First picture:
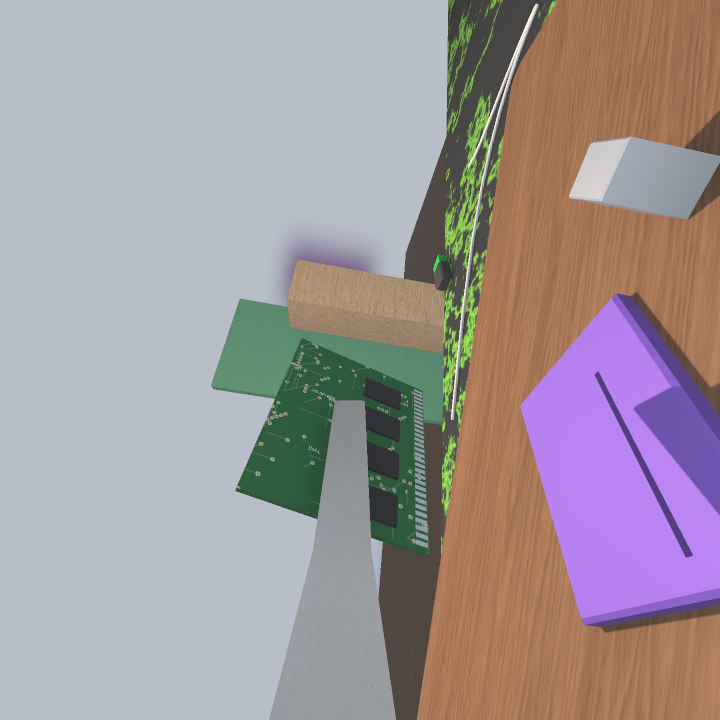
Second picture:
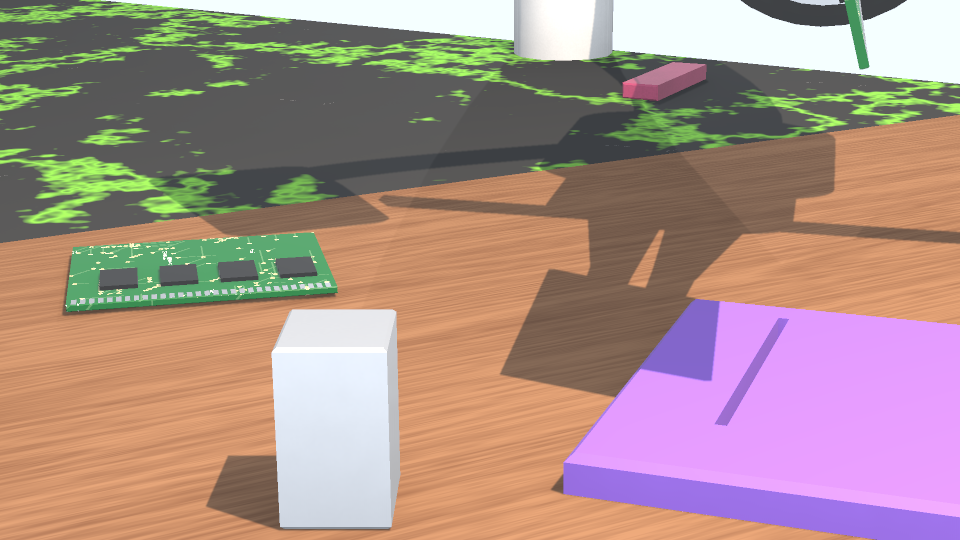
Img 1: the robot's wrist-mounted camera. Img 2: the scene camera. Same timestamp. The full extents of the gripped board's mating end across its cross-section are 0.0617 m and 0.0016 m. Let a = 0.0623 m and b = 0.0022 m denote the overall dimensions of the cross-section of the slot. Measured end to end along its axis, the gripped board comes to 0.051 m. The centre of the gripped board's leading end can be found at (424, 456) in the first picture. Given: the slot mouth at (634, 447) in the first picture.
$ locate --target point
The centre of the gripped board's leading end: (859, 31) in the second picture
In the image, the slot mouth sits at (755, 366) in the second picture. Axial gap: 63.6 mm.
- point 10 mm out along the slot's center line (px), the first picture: (604, 442)
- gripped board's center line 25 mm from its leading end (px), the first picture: (354, 428)
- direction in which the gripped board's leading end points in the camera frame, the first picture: [0.90, 0.40, 0.17]
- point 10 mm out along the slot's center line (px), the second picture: (757, 316)
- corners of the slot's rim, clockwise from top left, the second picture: (778, 318), (788, 319), (727, 424), (714, 423)
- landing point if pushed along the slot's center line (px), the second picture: (839, 366)
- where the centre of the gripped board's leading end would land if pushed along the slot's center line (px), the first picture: (609, 484)

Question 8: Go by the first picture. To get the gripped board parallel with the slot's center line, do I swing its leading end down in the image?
no

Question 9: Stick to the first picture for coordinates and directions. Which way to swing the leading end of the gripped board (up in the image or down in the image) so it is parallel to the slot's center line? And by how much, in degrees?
13 deg up

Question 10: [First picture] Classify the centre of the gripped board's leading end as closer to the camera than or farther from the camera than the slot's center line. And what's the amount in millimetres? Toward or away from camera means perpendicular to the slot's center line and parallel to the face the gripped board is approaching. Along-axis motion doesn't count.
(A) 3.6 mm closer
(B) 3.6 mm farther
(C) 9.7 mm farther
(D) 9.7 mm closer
C

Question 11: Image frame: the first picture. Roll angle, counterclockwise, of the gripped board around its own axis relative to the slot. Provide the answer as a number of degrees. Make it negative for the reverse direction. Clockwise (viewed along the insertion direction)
+8

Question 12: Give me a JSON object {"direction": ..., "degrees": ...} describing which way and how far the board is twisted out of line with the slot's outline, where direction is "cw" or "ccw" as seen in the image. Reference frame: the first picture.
{"direction": "ccw", "degrees": 8}

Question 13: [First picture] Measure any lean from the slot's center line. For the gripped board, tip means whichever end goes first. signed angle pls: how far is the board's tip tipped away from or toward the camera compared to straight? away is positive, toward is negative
+9°
